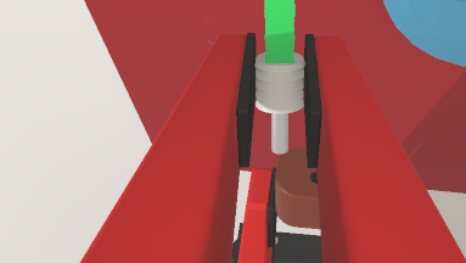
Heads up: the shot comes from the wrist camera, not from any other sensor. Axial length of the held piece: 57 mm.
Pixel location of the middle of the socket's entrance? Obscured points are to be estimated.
(318, 177)
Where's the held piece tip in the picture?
(279, 150)
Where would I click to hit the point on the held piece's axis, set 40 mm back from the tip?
(279, 9)
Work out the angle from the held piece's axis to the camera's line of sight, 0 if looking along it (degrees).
54.5 degrees
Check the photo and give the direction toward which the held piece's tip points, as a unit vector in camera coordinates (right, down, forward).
[-0.02, 0.89, 0.45]
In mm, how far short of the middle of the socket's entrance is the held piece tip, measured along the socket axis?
14.6 mm
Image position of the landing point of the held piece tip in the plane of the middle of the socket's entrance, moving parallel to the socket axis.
(279, 177)
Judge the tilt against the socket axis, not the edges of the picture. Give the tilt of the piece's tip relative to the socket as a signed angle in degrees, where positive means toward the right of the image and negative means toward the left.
+2.9°
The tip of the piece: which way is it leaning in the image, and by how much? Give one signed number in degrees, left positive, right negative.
-2.9°
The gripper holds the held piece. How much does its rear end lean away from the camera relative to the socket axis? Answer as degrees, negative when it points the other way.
21.6
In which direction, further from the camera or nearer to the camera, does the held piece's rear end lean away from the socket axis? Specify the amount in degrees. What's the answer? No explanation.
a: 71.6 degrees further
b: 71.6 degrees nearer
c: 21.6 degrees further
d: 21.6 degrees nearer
c
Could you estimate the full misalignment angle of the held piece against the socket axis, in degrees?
21.8 degrees
